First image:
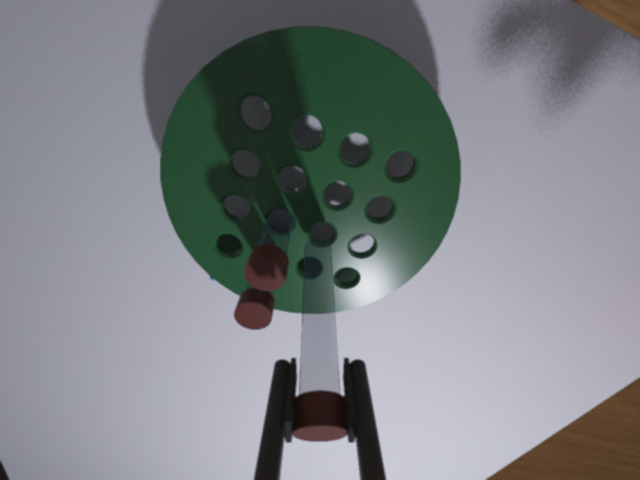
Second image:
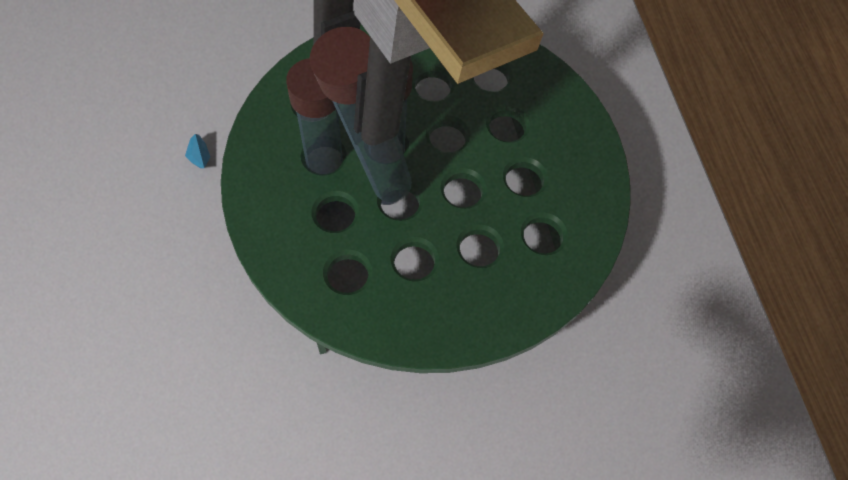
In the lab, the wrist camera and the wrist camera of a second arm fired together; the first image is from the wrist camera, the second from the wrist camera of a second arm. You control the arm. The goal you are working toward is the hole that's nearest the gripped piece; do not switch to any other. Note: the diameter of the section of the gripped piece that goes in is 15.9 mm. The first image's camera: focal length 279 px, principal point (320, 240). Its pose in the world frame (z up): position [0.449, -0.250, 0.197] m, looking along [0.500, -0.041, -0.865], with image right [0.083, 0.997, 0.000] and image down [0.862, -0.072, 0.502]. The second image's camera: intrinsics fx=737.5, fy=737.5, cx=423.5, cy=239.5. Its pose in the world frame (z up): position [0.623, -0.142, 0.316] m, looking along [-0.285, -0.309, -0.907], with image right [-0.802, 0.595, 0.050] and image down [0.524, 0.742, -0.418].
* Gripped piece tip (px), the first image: (317, 246)
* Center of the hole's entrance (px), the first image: (322, 234)
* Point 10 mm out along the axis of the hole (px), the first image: (322, 242)
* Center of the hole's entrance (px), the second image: (400, 199)
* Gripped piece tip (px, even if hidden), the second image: (392, 184)
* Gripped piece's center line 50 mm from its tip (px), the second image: (371, 128)
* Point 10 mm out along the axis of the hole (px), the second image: (400, 188)
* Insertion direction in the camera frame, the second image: [-0.05, 0.42, 0.91]
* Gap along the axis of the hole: 0.0108 m
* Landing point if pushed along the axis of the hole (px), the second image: (392, 197)
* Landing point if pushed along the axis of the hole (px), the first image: (318, 237)
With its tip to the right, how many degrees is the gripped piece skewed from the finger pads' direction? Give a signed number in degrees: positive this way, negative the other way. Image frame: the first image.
-0.8
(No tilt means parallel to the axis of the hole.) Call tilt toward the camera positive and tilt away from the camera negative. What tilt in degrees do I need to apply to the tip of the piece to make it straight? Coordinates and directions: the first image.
-11.1°
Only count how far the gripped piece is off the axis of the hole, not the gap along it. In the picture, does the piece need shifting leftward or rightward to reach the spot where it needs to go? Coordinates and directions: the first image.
It needs shifting rightward.
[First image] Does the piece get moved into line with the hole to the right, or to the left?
right
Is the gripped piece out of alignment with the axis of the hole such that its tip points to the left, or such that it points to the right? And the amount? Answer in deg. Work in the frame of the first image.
Left, 0.7 degrees
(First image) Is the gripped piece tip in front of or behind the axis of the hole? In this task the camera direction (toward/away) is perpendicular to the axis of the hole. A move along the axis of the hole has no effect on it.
Behind
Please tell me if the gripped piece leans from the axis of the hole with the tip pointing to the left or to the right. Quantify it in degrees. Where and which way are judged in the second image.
Right, 8.9 degrees
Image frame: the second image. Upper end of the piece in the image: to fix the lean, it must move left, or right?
right
